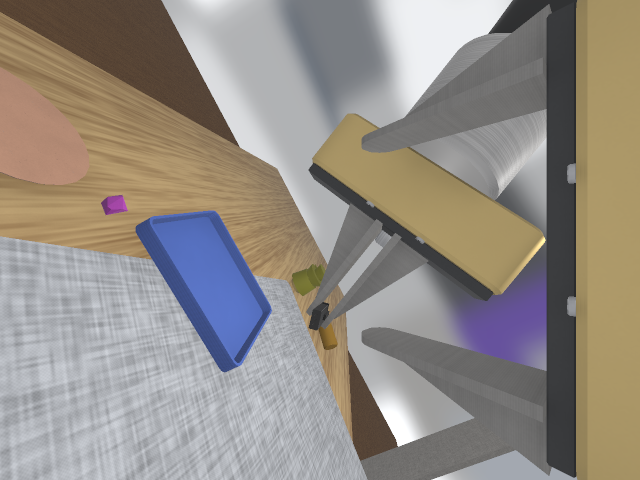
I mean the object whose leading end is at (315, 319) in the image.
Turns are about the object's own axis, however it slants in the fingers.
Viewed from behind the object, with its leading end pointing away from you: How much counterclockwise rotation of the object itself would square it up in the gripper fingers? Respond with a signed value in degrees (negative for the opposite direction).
26
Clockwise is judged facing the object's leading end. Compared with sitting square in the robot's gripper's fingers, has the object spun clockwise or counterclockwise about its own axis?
Counterclockwise
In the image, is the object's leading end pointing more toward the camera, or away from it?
Toward
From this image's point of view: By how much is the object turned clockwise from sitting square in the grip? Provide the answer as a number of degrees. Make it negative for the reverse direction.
-26
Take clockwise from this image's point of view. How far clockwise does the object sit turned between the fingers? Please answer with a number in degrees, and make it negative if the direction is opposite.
-26
